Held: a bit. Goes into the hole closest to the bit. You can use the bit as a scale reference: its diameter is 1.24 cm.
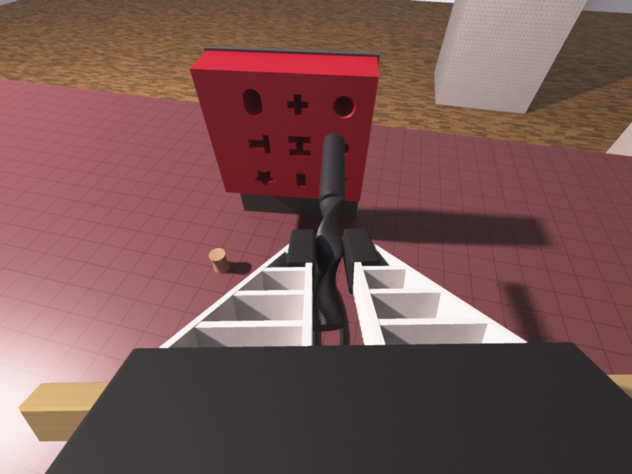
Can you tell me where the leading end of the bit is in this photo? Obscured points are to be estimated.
(334, 141)

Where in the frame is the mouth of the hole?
(343, 107)

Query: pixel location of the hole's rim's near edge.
(344, 97)

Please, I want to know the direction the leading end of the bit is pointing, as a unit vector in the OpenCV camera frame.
[0.06, -0.76, 0.65]

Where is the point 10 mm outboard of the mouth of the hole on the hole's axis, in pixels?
(343, 114)

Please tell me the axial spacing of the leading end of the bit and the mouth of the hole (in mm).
40.4

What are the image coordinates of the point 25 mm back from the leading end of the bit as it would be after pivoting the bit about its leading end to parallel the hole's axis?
(331, 168)

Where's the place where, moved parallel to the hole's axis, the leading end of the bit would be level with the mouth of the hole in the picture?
(337, 108)

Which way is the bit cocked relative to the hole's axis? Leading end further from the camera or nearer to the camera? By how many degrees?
0°

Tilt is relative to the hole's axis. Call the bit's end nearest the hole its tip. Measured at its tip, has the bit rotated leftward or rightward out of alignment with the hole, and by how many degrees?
Leftward, 2°

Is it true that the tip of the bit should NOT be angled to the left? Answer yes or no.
yes

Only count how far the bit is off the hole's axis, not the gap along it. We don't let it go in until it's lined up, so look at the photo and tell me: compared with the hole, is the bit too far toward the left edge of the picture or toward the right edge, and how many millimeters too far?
Toward the left edge, 3.7 mm

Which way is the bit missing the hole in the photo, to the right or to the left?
It's missing it to the left.

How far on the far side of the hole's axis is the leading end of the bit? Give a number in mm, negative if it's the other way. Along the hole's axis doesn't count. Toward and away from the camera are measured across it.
0.8
